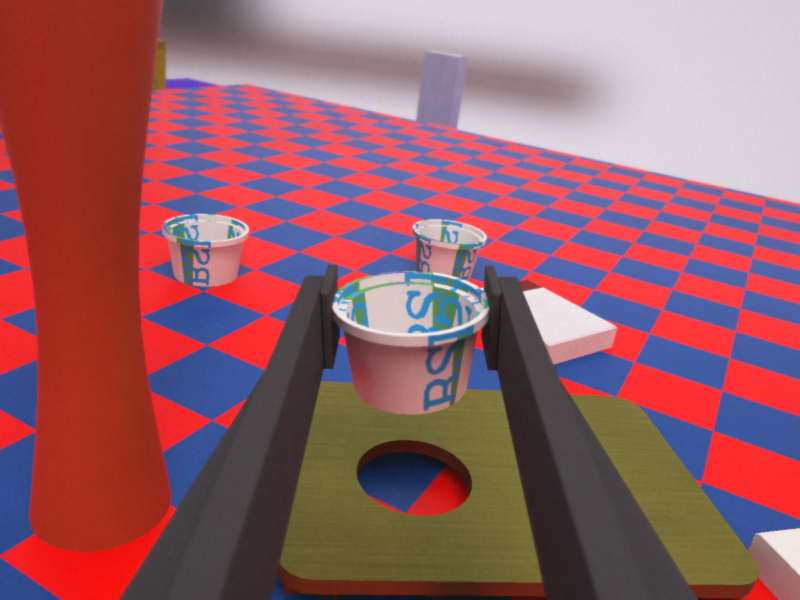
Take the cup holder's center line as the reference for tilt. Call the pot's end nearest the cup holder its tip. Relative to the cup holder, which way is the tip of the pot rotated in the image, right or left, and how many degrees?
Right, 7 degrees

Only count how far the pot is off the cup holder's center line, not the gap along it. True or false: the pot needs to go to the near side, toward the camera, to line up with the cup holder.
False

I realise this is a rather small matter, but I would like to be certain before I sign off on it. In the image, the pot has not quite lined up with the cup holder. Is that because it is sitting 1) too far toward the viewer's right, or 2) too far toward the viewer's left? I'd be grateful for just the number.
2
